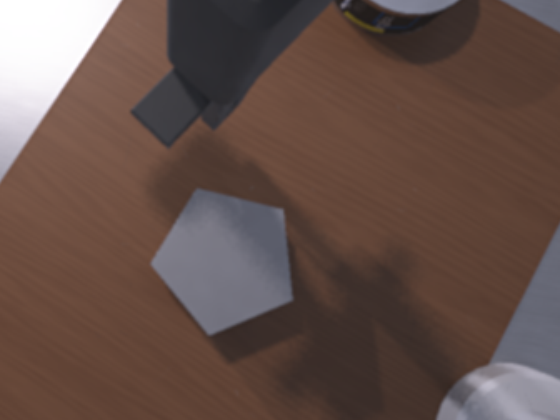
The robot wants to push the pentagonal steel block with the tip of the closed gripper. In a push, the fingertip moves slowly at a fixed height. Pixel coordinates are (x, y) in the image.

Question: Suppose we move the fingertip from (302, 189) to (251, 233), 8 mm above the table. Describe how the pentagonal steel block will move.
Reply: It slides along with almost no turn.
